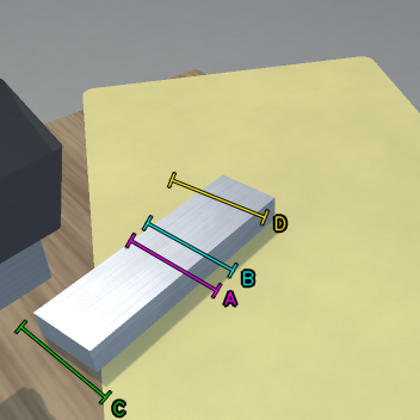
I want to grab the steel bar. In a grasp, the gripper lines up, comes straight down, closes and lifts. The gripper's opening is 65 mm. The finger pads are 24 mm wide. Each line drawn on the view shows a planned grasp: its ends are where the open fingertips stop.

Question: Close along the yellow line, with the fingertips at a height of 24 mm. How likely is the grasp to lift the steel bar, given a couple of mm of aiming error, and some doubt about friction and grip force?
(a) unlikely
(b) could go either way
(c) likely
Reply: a
